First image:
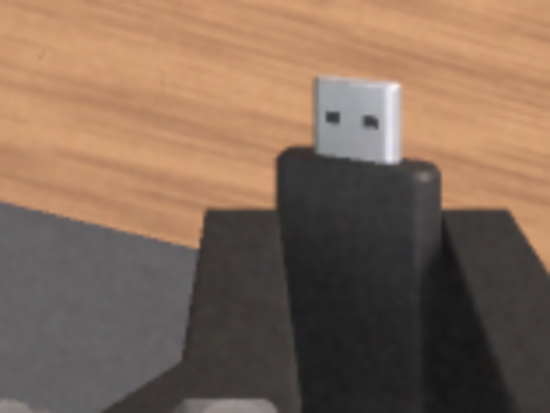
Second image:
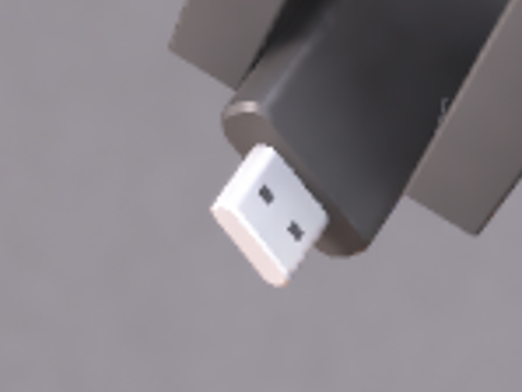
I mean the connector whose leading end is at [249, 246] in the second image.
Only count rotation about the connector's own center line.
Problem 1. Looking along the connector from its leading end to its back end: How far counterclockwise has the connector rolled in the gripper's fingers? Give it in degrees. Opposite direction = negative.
-30.2
